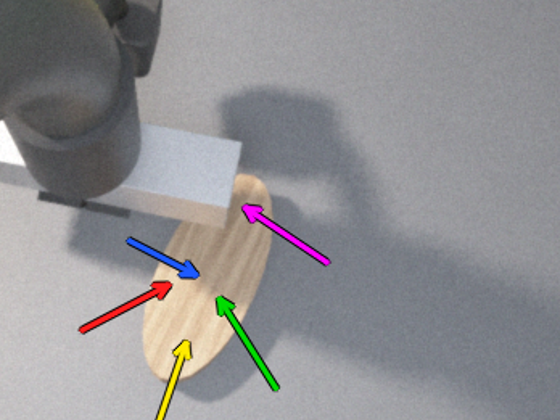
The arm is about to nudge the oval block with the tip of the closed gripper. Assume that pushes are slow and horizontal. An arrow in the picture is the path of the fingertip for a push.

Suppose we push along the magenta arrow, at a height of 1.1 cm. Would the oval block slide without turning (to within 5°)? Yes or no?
No

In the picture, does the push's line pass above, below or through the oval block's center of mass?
Above it

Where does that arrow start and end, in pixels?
From (327, 262) to (245, 207)
